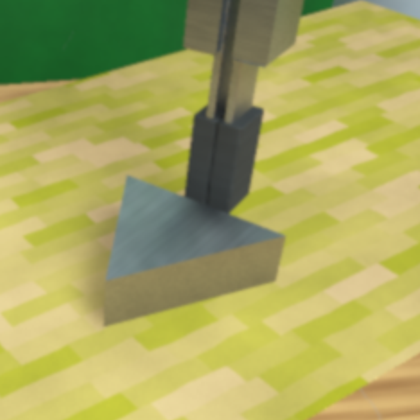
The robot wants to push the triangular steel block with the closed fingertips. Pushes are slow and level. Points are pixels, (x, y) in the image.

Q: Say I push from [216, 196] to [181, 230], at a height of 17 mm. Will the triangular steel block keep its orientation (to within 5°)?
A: Yes
